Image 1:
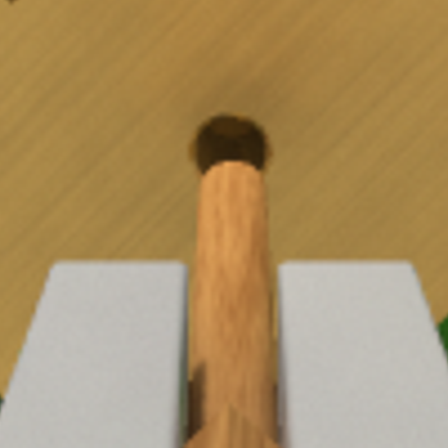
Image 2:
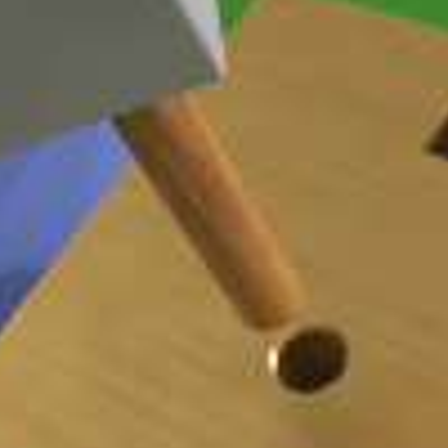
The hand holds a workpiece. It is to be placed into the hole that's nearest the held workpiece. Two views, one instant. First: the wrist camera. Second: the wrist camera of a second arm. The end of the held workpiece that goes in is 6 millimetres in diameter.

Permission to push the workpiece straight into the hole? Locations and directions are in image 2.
Yes. It's lined up and straight, so slide it straight in.
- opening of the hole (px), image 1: [230, 153]
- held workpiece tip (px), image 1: [232, 193]
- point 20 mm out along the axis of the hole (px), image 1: [228, 225]
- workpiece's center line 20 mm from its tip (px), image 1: [232, 275]
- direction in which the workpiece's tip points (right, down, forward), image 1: [0.00, -0.22, 0.98]
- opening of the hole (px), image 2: [308, 358]
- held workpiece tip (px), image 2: [270, 302]
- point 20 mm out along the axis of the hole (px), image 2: [239, 244]
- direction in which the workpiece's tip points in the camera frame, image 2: [0.47, 0.48, 0.74]
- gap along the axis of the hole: 11.1 mm
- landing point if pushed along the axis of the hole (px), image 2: [307, 361]
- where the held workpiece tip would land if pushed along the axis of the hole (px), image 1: [233, 155]
